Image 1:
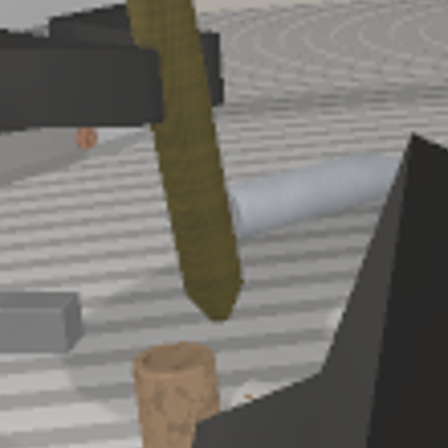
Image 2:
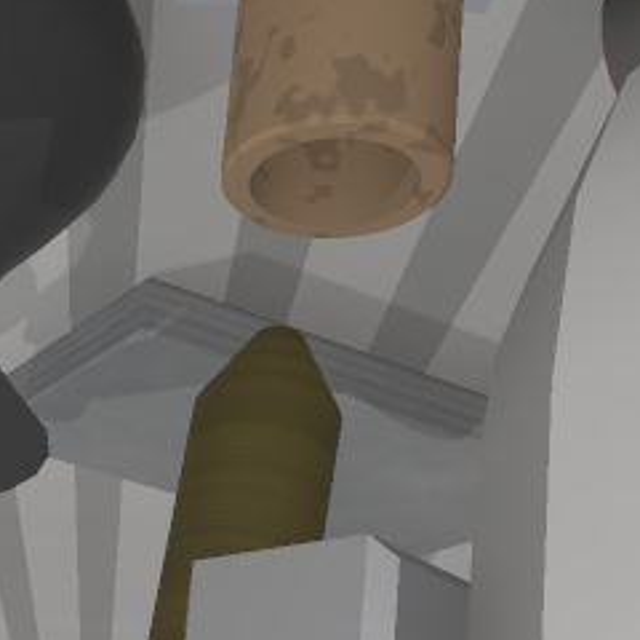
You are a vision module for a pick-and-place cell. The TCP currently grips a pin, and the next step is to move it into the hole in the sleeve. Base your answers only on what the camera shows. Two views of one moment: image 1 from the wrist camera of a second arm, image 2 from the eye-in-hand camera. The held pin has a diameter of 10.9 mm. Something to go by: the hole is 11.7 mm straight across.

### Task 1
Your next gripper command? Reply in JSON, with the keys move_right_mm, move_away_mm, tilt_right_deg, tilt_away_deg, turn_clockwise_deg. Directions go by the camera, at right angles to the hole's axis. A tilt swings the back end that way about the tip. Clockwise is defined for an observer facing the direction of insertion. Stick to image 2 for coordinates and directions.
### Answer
{"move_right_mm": 2.9, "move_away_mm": -9.4, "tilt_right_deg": 4, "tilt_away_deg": 6, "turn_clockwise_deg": 0}
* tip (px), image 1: [220, 318]
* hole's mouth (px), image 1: [172, 357]
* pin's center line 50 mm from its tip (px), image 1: [169, 53]
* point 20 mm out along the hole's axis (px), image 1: [161, 255]
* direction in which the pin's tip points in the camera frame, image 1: [0.13, 0.88, 0.45]
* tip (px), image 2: [280, 338]
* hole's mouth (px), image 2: [333, 185]
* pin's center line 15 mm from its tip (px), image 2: [249, 514]
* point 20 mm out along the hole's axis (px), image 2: [312, 446]
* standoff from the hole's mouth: 7.5 mm
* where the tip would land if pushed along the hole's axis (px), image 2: [287, 250]
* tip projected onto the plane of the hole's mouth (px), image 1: [224, 356]

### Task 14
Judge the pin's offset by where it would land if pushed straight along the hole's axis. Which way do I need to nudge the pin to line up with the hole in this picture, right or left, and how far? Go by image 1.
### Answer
Left, 9.6 mm

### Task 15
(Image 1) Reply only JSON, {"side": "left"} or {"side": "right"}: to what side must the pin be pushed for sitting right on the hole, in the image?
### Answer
{"side": "left"}
